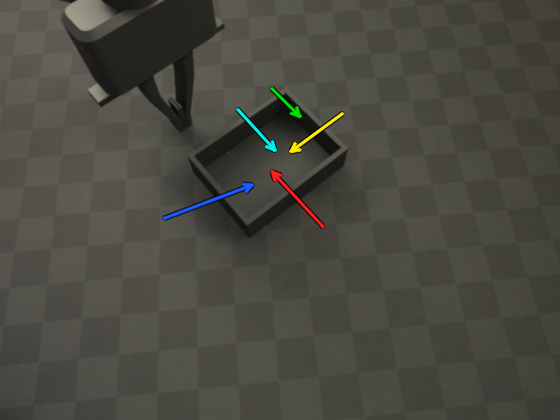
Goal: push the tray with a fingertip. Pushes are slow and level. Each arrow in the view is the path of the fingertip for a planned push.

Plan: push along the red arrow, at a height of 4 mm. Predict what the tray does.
It slides along with almost no turn.
